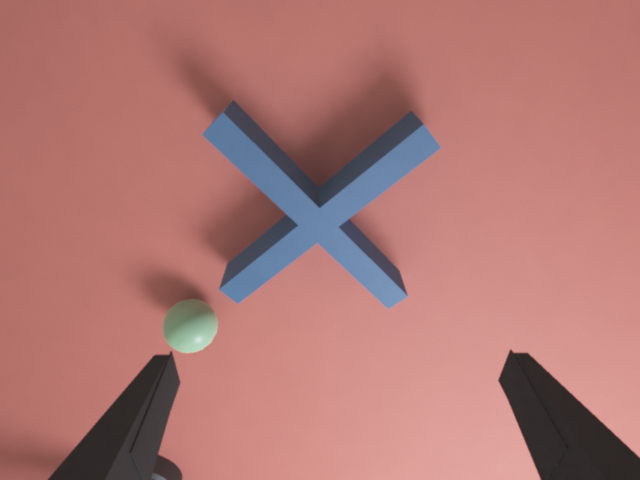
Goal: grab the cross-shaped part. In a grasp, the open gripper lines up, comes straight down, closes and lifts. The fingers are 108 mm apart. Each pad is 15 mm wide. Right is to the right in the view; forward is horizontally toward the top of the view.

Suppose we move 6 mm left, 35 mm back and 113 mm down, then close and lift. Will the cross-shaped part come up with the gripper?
No

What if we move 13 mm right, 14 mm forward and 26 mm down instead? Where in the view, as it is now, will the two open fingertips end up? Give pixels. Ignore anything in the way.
[227, 281] and [518, 281]

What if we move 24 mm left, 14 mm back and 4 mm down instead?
[120, 385] and [423, 382]
